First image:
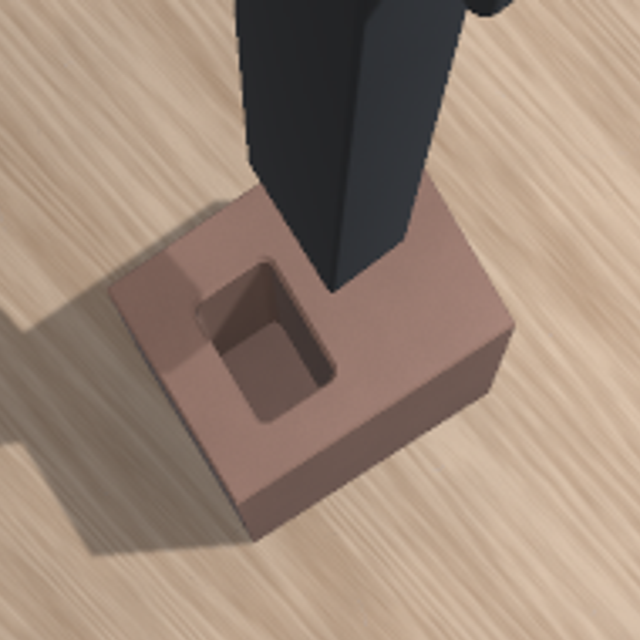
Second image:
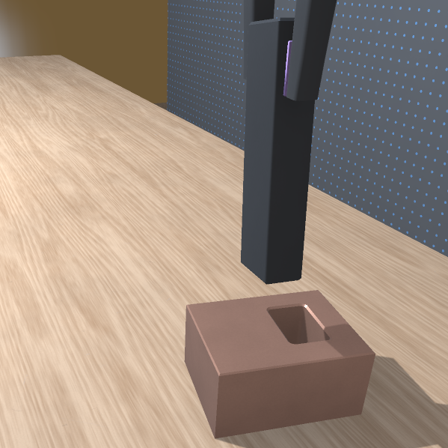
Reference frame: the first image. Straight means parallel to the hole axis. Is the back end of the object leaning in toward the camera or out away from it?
toward

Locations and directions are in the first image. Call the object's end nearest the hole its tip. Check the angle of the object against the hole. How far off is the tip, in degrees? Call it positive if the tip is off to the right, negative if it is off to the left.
-3.0°

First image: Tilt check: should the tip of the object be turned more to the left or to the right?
right

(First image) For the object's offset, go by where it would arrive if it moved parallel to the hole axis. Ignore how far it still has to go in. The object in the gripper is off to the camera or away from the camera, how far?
Away from the camera, 8.5 mm.

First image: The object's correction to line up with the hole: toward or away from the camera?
Toward

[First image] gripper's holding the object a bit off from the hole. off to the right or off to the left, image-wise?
to the right

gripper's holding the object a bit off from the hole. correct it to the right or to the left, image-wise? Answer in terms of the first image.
to the left

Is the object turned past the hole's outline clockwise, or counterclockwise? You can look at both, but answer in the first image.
counterclockwise

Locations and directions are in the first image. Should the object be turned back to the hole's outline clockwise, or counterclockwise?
clockwise
